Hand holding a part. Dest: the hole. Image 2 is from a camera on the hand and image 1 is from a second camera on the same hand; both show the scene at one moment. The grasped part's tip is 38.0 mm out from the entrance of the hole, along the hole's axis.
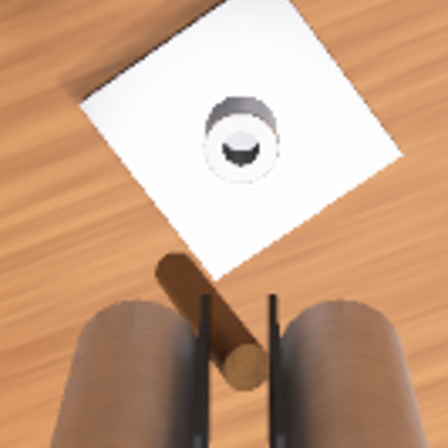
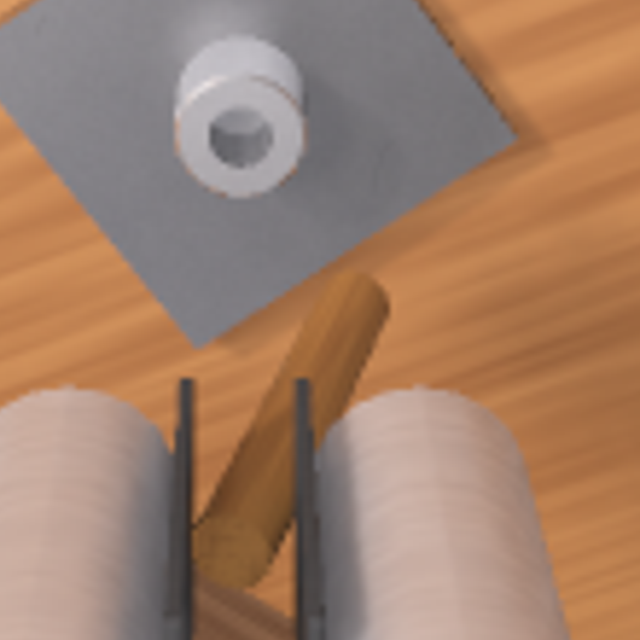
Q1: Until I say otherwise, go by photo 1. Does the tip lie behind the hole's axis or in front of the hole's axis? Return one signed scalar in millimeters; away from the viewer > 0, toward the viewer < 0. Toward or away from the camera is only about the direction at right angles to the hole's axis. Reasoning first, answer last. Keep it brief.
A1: Photo 1: tip at (175, 271), hole at (241, 148)
Photo 2: tip at (355, 303), hole at (240, 137)
Let g be the gap along the axis, d the offset away from photo 1's camera, and s the offset to the right in photo 1
s ≈ -7.9 mm
In photo 1 it looks 14.8 mm out along the axis: 0.31 g + 0.95 d + 0.06 s = 14.8
In photo 2 it looks 11.5 mm out along the axis: 0.38 g - 0.92 d - 0.05 s = 11.5
Solving: g = 38.1 mm, d = 3.7 mm
So: 3.7
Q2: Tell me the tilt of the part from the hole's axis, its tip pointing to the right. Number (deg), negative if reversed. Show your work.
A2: Tip at (175, 271)
20 mm back along its center line: (221, 333)
If it were straight, that would be at (165, 349)
The difference has a component of 55.3 px to the right
At about 9.44 px/mm, that's 55.3 / 9.44 = 5.9 mm
Its back end leans asin(5.9 / 20) = 17° that way, so its tip points to the left
So: -17
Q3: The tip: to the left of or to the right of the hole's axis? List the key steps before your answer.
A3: Tip at (175, 271), hole at (241, 148)
Gap along the axis ≈ 38.0 mm
Pushed straight in, it lands at (187, 168)
Its miss has a component of 52.1 px to the left
Scale that way ≈ 6.57 px/mm
Offset = 52.1 / 6.57 = 7.9 mm
So: Left
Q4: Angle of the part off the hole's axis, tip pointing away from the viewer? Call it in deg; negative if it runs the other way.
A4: 5
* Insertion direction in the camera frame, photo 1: [0.00, -0.19, 0.98]
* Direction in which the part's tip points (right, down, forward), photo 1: [-0.30, -0.11, 0.95]
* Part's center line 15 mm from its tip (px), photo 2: (296, 419)
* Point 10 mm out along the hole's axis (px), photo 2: (240, 183)
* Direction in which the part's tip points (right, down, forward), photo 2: [0.30, -0.30, 0.91]
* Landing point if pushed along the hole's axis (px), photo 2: (333, 104)
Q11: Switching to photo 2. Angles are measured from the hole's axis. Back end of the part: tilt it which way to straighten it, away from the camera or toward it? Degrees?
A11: Toward the camera, 3°
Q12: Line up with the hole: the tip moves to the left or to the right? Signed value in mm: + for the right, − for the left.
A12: -8.3
